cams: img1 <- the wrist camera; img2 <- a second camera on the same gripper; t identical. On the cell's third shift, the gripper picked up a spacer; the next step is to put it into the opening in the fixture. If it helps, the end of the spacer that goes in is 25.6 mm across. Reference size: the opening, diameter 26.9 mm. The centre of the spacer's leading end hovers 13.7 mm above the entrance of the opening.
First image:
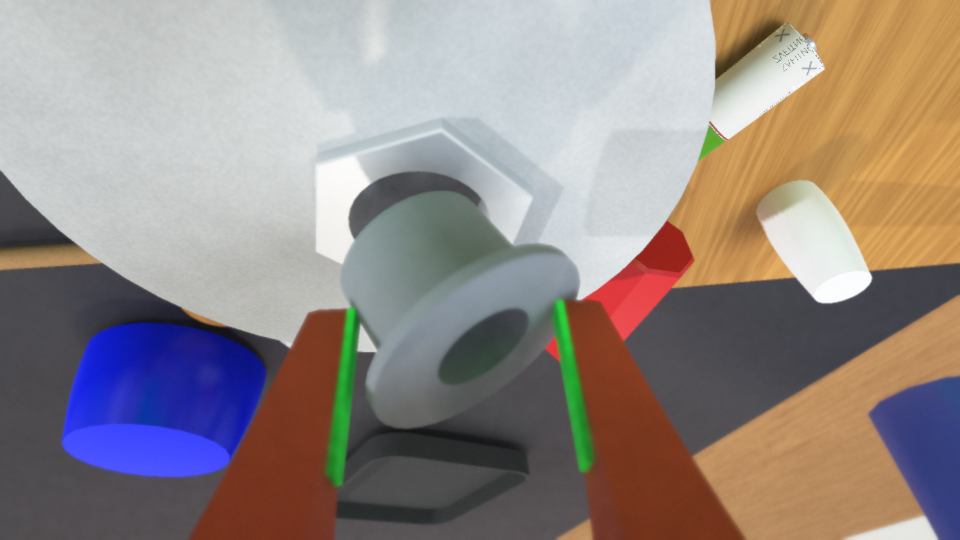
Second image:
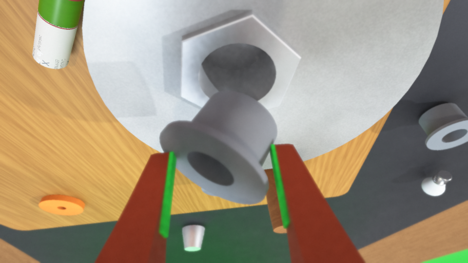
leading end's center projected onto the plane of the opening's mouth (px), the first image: (417, 199)
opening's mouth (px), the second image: (237, 78)
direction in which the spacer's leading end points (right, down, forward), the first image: [-0.56, -0.65, 0.51]

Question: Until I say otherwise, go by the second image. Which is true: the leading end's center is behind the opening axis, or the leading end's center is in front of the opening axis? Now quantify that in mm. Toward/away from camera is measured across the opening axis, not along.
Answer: behind, 7 mm

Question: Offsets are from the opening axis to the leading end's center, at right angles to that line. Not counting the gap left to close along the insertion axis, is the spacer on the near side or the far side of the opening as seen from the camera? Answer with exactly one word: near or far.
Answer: far
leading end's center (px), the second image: (241, 121)
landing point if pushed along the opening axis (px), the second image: (238, 94)
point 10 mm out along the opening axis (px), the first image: (419, 267)
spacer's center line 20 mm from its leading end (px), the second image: (210, 168)
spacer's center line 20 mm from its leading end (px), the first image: (483, 346)

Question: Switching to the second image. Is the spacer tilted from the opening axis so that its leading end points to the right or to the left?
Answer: right

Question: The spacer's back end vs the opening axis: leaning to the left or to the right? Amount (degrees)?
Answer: left, 30 degrees
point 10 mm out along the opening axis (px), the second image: (239, 98)
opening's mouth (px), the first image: (420, 226)
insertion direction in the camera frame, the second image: [-0.06, -0.77, 0.63]
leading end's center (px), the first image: (415, 256)

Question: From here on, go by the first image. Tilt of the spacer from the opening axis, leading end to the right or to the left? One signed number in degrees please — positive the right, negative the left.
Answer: -30

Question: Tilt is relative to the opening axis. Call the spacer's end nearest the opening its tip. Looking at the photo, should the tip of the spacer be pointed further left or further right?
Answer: It should be pointed further right.
